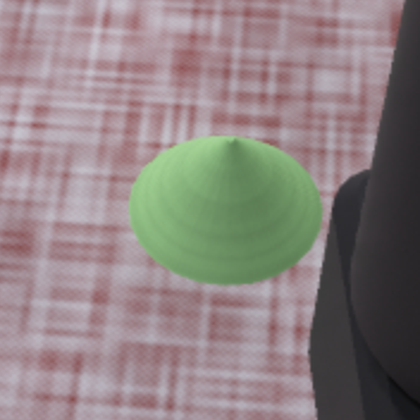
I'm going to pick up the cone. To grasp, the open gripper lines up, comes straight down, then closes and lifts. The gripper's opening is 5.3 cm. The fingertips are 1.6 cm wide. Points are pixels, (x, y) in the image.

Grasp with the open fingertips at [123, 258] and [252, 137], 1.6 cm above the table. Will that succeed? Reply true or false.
false
